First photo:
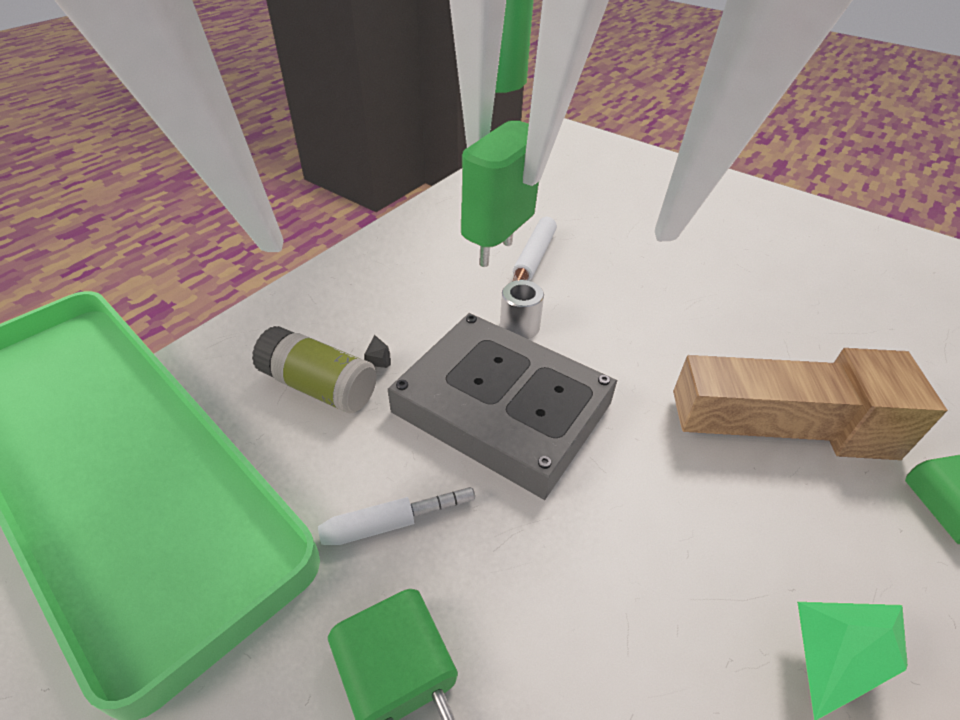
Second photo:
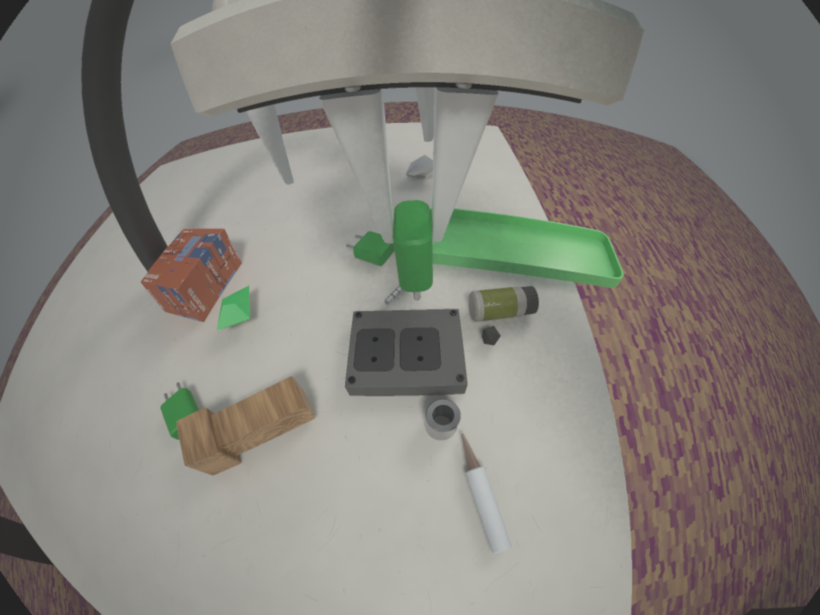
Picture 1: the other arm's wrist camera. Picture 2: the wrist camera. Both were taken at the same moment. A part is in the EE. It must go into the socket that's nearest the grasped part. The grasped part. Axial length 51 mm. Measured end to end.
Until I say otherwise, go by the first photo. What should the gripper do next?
Move the part 1 mm to the left and 1 mm further from the camera. Then push it straight in.
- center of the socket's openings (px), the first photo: (488,370)
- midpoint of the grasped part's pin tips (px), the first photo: (495,254)
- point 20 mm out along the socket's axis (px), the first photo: (489,342)
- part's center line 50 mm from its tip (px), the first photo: (505,143)
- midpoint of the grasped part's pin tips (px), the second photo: (416,286)
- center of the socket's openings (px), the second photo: (419,348)
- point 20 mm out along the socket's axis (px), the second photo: (419,335)
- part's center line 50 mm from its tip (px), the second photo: (412,220)
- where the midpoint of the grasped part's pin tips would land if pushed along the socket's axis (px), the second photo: (418,347)
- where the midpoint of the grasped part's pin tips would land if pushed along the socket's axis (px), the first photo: (490,372)
